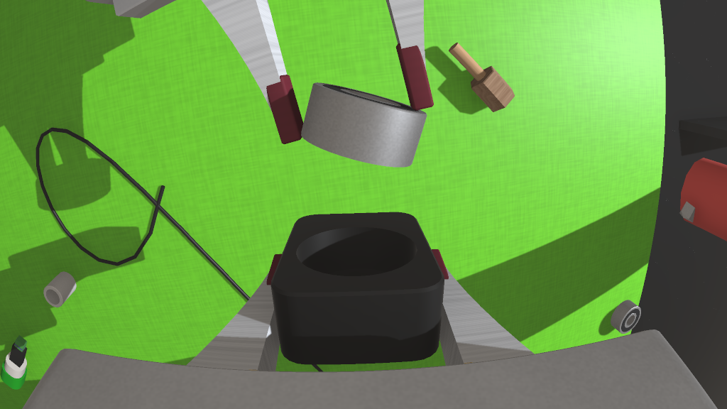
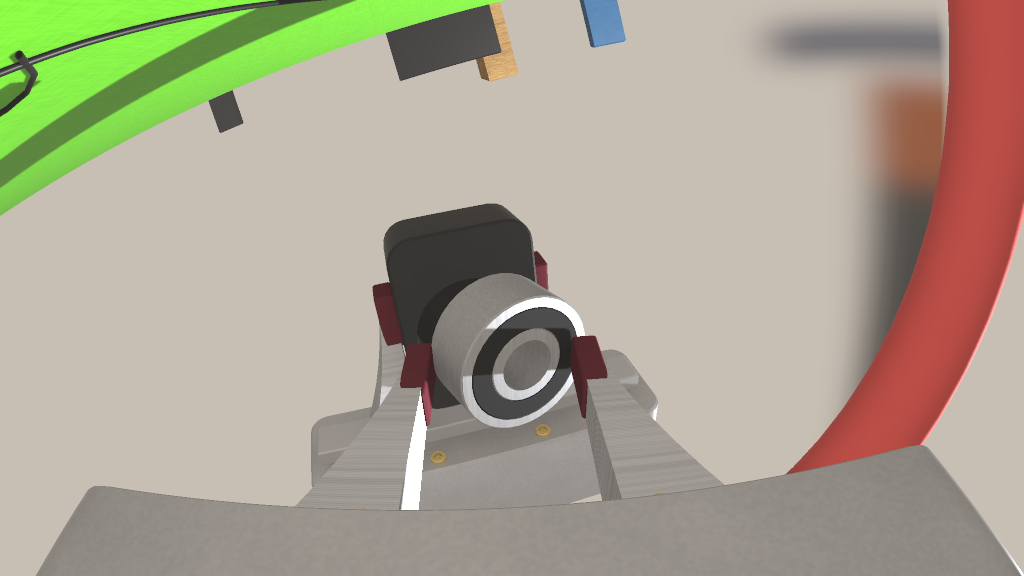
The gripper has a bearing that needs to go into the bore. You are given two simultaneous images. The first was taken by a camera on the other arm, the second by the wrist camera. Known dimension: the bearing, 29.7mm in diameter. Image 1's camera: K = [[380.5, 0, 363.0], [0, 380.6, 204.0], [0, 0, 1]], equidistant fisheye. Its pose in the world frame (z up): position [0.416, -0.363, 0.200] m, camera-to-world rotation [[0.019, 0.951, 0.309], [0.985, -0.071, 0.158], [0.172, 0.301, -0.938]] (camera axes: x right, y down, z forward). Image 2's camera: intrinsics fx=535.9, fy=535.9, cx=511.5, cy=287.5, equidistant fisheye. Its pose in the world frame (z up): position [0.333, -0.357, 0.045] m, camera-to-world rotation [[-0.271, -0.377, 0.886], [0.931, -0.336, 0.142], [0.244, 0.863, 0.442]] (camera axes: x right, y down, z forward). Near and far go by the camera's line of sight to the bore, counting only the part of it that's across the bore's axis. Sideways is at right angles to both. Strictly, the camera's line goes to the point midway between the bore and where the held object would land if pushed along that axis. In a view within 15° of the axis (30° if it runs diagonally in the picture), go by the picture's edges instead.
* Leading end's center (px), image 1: (357, 146)
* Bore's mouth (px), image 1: (356, 248)
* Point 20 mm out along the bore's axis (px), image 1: (354, 169)
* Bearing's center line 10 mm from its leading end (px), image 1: (367, 109)
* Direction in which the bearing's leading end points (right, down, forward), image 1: [-0.26, 0.90, 0.34]
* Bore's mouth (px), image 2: (473, 331)
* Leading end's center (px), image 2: (493, 337)
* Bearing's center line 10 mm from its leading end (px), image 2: (518, 358)
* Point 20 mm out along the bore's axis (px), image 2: (491, 369)
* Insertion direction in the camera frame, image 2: [-0.27, -0.36, 0.89]
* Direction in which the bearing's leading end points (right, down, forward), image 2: [-0.53, -0.35, 0.77]
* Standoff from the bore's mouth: 23.9 mm
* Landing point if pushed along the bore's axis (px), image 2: (471, 296)
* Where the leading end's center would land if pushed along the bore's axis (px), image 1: (359, 233)

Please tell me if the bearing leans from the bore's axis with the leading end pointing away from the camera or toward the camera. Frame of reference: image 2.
Toward

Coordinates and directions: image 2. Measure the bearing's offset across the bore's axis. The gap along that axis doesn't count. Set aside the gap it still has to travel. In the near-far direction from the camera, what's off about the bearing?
It's too near the camera.

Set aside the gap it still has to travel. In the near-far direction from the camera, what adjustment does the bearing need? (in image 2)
Move it farther from the camera.

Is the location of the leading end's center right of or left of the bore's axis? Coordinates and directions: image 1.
Right

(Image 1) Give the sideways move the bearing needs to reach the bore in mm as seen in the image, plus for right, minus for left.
-0.9 mm
